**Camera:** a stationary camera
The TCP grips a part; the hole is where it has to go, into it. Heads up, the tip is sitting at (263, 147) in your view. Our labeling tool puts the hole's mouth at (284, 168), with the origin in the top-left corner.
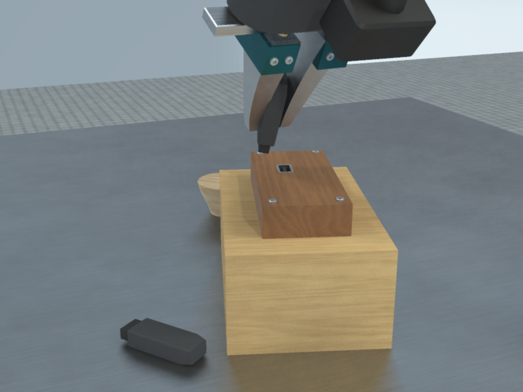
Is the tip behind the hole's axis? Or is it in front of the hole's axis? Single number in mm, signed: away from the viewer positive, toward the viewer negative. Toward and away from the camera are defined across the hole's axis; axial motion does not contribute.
-3.0
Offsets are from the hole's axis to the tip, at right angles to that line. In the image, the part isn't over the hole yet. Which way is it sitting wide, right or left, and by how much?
Left, 12.2 mm
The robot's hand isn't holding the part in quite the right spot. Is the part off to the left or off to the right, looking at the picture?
It's off to the left.
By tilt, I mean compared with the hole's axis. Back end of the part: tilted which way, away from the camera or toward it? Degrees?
Toward the camera, 19°
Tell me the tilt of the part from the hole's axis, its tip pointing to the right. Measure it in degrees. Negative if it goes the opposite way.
-11
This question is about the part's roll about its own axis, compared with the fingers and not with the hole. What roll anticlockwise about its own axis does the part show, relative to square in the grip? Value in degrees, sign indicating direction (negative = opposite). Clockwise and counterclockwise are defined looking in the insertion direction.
-25
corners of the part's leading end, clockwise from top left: (257, 140), (268, 141), (268, 154), (258, 152)
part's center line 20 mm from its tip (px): (270, 117)
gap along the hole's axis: 13.4 mm
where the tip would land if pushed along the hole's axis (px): (263, 169)
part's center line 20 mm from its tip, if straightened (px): (263, 111)
